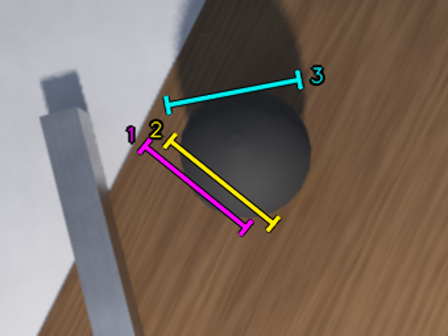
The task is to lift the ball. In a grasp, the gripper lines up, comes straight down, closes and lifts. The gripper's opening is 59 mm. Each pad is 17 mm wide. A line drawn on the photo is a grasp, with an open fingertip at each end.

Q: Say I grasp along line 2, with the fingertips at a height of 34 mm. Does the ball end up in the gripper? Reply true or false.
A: true
